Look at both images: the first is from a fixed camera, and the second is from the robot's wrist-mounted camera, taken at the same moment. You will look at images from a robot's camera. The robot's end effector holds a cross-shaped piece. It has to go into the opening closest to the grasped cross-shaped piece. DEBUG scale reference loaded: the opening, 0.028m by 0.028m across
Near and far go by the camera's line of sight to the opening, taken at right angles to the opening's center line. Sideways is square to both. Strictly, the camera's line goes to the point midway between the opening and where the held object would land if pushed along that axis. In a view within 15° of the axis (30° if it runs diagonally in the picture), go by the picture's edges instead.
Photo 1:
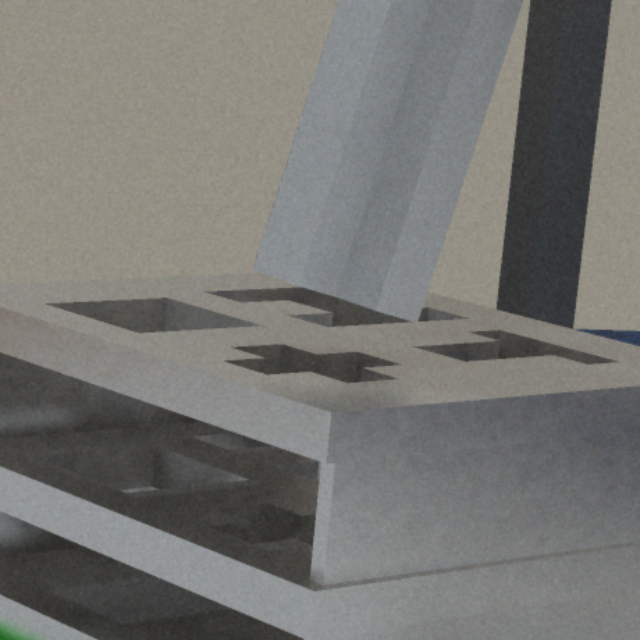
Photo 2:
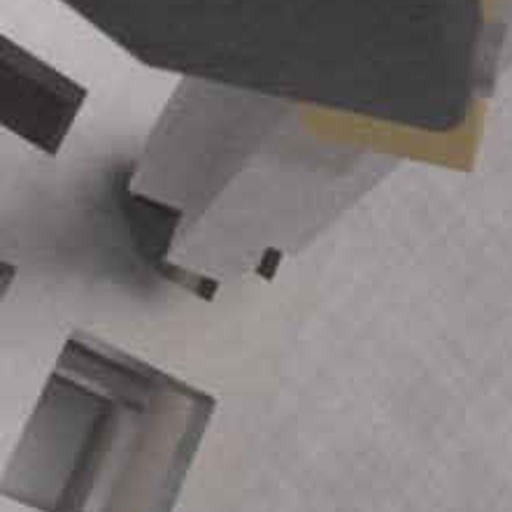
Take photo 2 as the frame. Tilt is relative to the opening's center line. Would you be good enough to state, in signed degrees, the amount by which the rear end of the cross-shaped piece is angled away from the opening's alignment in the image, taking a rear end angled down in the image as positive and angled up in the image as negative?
-13°
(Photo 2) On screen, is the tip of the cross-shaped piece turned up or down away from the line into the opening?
down
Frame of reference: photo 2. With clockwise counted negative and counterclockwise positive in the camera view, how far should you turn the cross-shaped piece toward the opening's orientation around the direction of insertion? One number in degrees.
-4°
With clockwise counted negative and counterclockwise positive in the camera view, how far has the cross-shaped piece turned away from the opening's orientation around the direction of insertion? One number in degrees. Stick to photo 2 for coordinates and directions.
+4°
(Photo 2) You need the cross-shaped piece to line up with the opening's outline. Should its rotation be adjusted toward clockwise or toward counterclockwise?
It should be adjusted toward clockwise.
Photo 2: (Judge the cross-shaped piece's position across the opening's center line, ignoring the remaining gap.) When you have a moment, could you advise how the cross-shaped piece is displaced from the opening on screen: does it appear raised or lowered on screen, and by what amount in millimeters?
Raised, 2.2 mm
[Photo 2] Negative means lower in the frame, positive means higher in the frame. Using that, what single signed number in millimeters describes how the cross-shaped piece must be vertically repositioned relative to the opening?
-2.2 mm
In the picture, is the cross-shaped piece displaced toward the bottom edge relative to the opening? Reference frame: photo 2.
No
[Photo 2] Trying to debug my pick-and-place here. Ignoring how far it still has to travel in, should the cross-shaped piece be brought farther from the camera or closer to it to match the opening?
Farther
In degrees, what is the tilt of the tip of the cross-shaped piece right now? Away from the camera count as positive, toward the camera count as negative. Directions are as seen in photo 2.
+7°
